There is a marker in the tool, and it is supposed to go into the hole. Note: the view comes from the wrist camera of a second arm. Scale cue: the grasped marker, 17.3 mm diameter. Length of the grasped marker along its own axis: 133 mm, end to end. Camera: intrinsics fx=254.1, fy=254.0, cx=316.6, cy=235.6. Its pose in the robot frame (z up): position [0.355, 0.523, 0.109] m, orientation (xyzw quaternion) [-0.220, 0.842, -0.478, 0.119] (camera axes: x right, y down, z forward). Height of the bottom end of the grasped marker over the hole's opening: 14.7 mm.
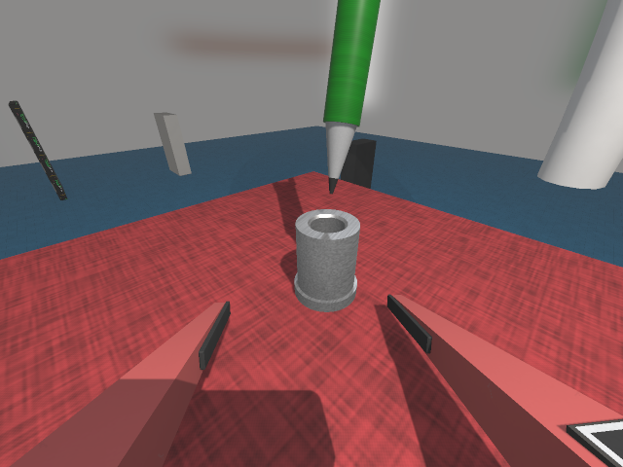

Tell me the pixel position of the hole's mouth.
(327,222)
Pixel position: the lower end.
(331,193)
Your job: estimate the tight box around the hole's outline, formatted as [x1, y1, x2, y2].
[310, 215, 345, 231]
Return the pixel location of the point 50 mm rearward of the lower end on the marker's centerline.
(347,82)
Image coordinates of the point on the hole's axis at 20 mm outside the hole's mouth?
(329,186)
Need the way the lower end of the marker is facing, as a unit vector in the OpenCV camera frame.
[-0.13, 0.94, 0.32]
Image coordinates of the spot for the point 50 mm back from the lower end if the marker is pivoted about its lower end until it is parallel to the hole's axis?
(335,78)
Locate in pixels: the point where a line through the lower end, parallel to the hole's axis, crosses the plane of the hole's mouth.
(330,219)
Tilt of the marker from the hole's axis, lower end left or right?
left
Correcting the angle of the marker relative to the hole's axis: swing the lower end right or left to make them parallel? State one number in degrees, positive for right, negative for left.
5.9
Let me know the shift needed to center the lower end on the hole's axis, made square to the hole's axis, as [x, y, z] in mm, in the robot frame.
[-0.6, 4.0, 0.0]
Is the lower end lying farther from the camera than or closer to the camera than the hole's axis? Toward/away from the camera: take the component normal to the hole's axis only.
farther
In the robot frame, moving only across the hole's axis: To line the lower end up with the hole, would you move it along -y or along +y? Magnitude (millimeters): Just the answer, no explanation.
+y, 4.0 mm
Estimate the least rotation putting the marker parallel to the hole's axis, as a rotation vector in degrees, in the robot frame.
[-14, 0, 0]
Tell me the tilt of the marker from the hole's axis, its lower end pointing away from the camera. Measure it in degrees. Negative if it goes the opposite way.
-12.5
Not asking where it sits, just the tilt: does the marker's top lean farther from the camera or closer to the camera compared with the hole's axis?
farther
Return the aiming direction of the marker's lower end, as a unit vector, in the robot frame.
[0.00, 0.24, -0.97]
